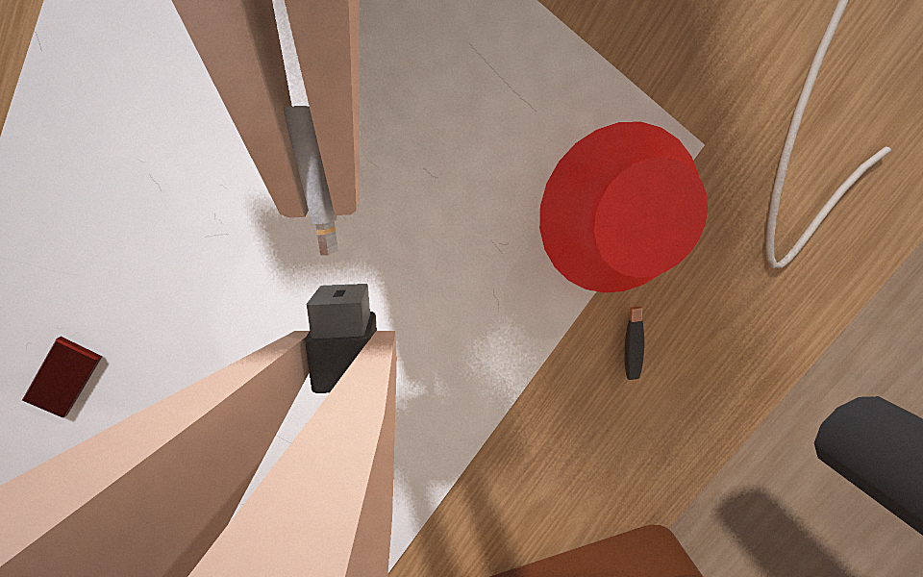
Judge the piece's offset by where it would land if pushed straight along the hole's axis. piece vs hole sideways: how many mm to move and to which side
1 mm, right
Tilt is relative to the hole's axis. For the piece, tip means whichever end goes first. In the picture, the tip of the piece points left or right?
right
